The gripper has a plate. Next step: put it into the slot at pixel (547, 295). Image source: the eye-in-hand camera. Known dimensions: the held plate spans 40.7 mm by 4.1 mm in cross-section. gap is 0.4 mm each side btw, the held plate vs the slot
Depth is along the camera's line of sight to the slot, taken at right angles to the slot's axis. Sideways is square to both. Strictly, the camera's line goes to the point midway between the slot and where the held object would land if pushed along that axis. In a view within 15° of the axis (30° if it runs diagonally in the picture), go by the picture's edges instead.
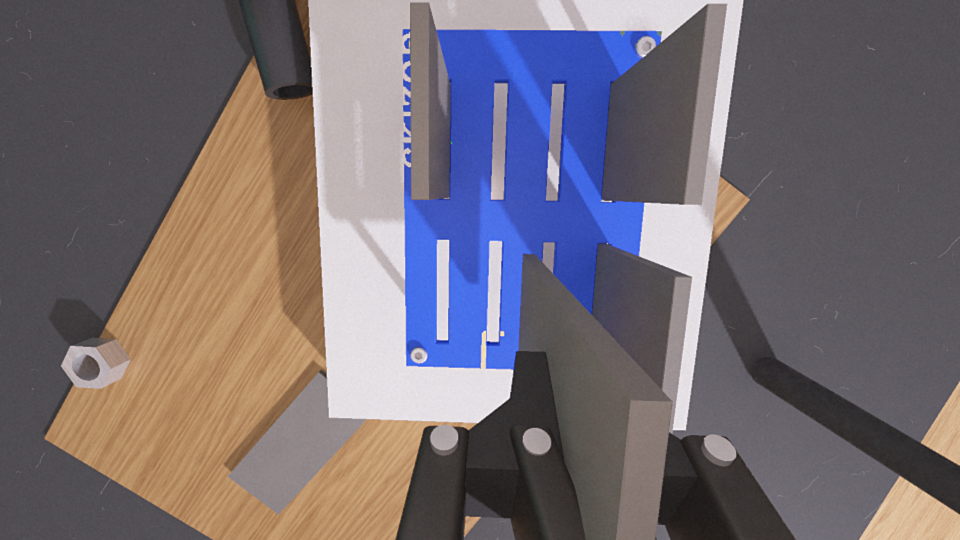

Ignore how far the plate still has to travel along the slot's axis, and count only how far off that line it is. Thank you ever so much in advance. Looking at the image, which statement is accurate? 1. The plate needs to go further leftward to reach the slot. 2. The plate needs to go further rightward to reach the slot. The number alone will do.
2
